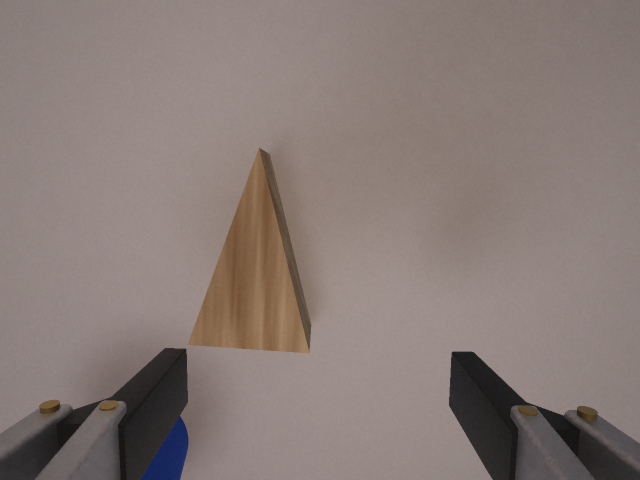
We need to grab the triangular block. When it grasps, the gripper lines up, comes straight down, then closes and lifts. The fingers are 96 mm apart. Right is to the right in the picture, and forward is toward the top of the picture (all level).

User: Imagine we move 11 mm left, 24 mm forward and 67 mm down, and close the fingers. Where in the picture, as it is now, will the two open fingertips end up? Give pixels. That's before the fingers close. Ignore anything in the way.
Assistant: (202, 274) and (391, 276)

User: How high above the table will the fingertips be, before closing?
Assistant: 24 mm

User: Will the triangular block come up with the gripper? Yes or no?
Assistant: Yes
